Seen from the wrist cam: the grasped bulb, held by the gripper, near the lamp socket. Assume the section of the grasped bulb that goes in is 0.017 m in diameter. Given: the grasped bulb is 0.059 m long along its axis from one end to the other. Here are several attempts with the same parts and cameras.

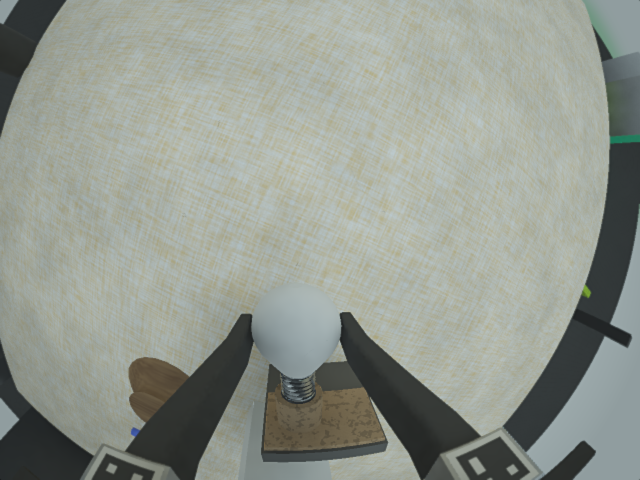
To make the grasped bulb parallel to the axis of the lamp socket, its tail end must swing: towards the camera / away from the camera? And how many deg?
0 degrees
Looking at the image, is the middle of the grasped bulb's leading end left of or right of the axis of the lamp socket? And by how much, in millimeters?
0.0 mm
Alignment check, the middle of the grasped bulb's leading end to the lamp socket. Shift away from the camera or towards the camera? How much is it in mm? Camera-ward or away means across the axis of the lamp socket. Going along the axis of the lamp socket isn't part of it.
0.0 mm
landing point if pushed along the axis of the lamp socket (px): (298, 392)

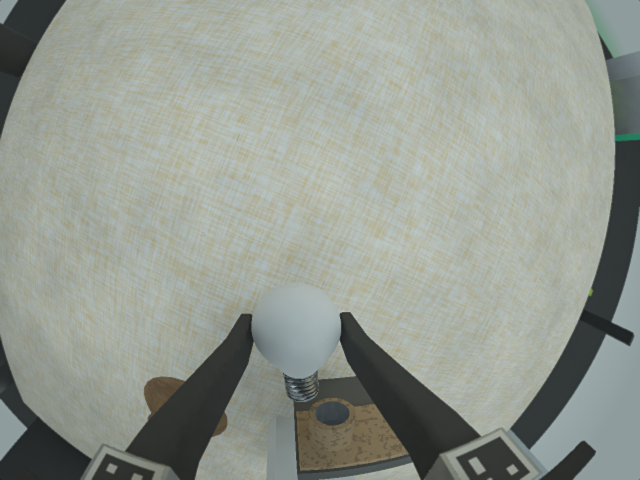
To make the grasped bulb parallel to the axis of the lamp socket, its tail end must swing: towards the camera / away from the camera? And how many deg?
0 degrees
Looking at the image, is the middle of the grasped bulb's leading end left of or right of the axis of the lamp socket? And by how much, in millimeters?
left, 15.2 mm
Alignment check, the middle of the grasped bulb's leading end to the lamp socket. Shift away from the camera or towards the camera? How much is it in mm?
towards, 5.5 mm
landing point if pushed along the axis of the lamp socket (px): (302, 405)

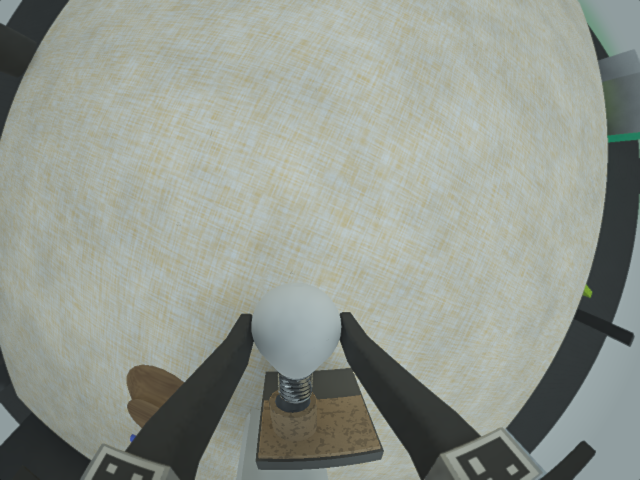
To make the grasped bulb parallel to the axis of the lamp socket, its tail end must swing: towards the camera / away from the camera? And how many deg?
0 degrees
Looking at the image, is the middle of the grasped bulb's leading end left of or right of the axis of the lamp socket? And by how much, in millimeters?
right, 1.5 mm
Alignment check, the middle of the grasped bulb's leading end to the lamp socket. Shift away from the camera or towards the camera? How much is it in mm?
towards, 1.6 mm
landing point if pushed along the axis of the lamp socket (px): (295, 398)

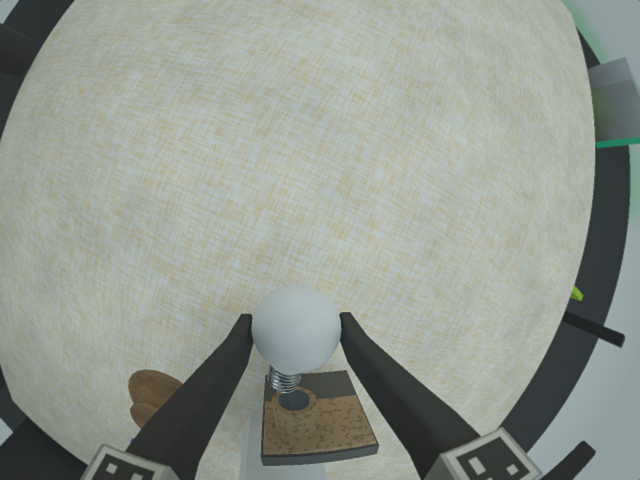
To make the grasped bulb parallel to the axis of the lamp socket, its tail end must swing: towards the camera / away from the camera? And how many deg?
away, 14 degrees
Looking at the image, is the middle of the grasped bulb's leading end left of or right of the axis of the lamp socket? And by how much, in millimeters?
left, 5.4 mm
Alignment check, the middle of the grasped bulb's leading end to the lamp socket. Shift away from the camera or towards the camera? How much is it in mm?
towards, 2.0 mm
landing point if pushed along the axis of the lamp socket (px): (284, 397)
